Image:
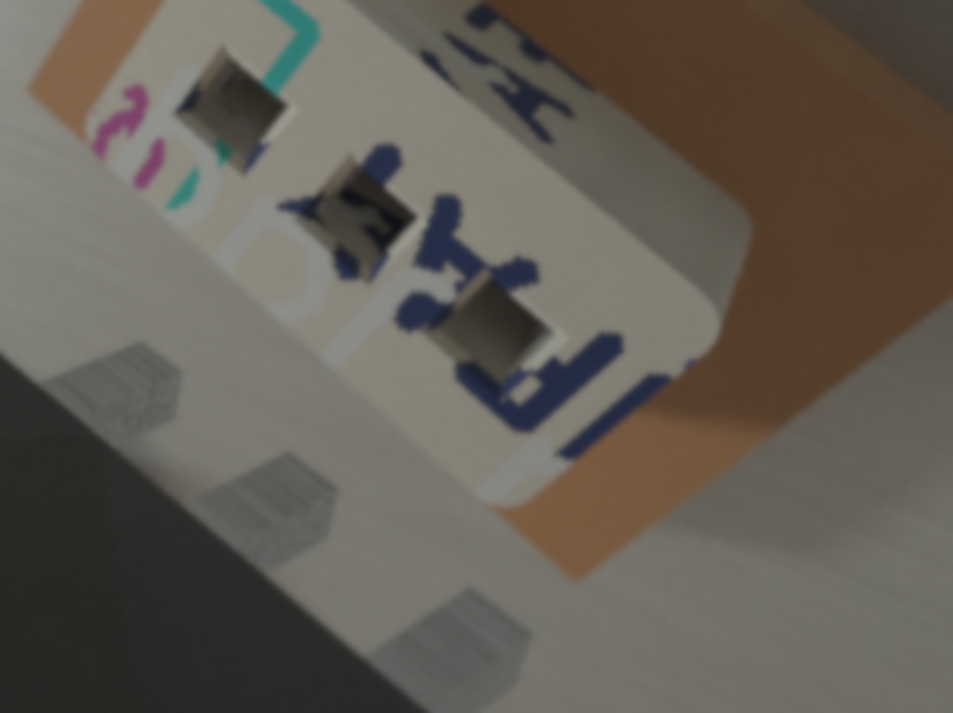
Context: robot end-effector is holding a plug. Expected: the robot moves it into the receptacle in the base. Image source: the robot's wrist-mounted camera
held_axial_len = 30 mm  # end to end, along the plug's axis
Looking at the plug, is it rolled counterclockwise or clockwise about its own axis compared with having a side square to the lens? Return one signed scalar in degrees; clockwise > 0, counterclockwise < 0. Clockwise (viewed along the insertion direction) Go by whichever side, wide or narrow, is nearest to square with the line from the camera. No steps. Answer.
-34.4

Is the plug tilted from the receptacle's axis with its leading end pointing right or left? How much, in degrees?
Right, 20.2°

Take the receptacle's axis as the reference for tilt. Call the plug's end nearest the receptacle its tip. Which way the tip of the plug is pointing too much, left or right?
It points too much to the right.

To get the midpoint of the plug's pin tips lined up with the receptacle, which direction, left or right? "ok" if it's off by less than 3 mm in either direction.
Left

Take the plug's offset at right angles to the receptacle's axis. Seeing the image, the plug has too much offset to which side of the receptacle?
The right

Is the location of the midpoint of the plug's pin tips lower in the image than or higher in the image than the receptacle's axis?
Lower

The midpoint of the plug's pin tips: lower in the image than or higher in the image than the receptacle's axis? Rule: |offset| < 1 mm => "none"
Lower

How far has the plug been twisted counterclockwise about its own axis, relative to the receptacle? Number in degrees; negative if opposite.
23.7

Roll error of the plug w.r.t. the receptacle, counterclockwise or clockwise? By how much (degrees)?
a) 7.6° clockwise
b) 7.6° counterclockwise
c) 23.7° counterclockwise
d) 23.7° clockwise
c
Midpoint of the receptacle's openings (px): (360, 220)
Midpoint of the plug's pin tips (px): (307, 494)
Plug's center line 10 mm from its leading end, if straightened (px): (232, 593)
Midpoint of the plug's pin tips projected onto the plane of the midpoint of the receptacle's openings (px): (453, 302)
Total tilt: 20.3°
